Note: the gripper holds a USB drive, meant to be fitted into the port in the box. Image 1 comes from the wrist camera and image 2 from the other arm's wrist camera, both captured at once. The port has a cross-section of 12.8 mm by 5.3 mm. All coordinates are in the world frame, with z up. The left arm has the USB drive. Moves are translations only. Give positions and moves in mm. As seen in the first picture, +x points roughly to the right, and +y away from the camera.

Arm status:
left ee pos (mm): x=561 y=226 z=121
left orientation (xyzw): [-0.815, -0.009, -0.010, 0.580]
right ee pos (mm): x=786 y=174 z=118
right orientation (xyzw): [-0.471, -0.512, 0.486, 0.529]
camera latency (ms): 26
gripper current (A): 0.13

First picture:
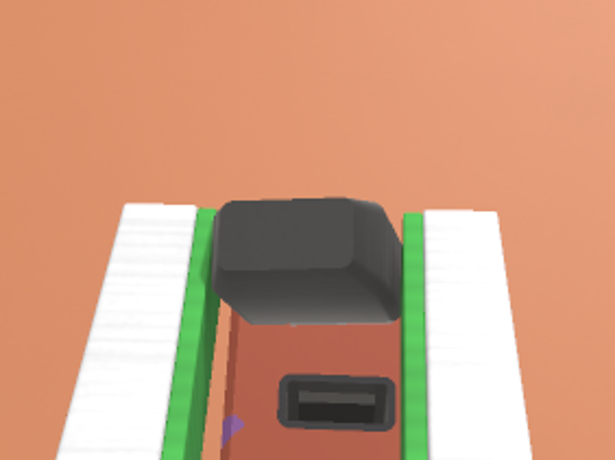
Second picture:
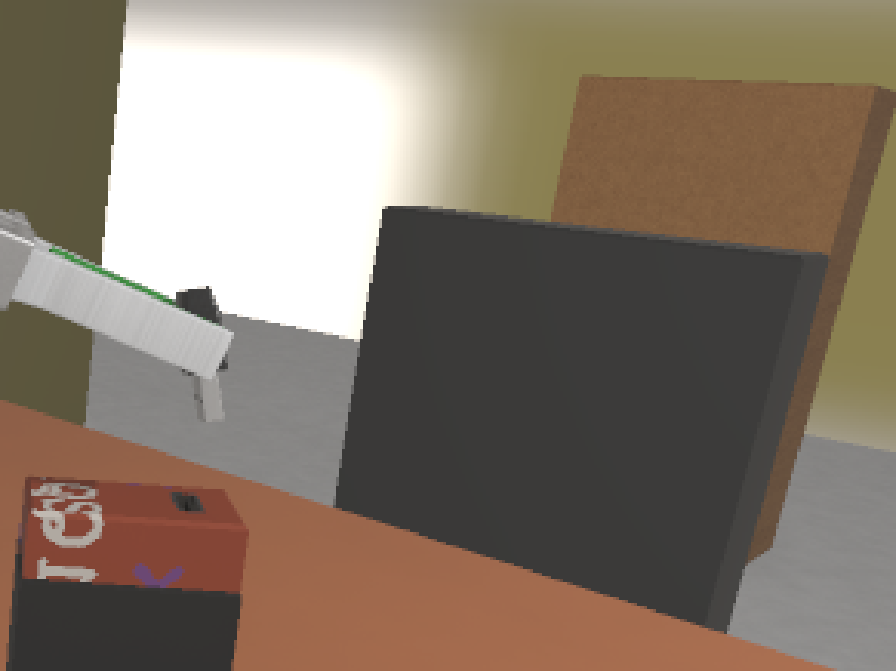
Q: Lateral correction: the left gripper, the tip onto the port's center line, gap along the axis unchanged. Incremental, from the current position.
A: x=0 y=-3 z=0
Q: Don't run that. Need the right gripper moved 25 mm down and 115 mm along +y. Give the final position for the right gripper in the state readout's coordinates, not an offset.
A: x=786 y=289 z=93
